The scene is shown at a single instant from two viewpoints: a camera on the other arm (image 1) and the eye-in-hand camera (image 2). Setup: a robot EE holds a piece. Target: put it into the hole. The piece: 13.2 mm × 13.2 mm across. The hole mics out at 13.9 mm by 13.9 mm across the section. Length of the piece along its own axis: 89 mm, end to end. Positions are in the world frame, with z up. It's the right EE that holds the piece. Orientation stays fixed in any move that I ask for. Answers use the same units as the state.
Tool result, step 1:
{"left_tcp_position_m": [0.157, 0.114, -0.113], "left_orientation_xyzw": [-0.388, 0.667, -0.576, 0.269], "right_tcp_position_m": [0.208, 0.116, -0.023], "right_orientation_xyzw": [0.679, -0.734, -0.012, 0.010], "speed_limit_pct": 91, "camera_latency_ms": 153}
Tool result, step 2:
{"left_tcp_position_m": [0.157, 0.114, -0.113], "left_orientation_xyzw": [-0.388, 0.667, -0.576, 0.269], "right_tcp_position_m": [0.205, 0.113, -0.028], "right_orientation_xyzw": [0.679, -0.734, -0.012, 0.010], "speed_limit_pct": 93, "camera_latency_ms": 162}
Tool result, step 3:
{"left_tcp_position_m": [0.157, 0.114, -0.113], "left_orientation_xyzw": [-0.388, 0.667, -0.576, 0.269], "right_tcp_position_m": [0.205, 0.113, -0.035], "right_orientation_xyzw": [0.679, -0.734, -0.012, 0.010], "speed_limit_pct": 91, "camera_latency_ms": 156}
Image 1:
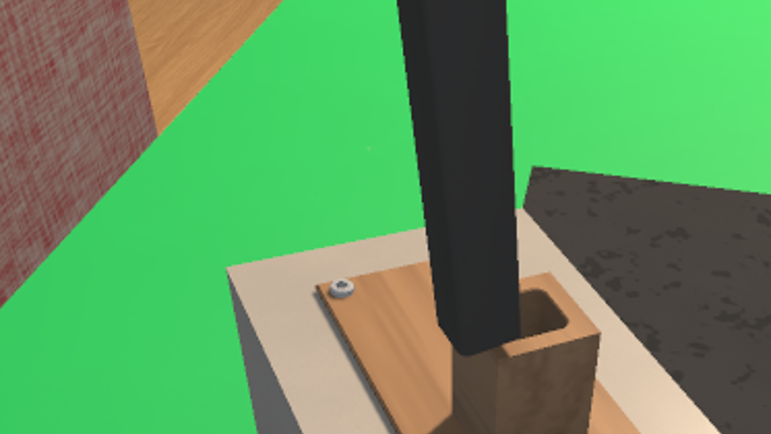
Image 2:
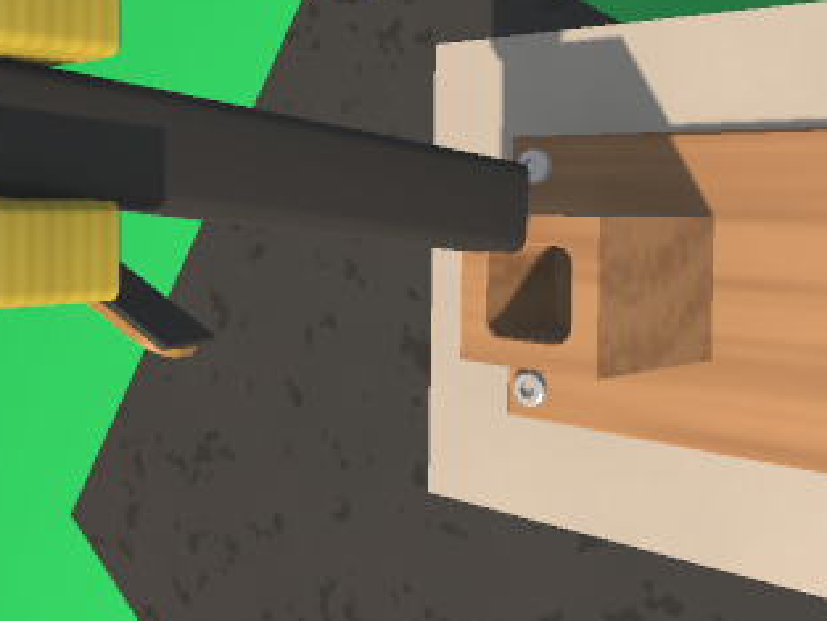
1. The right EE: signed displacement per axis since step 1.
[-0.003, -0.003, -0.012]

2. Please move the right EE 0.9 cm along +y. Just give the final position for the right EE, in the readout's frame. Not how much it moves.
[0.205, 0.122, -0.035]

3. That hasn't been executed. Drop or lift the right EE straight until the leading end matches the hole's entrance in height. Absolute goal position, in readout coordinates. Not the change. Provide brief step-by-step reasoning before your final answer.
Now at [0.205, 0.113, -0.035]
Move by [0.000, 0.000, -0.003]
x: 0.205 + 0.000 = 0.205
y: 0.113 + 0.000 = 0.113
z: -0.035 - 0.003 = -0.038
So: [0.205, 0.113, -0.038]
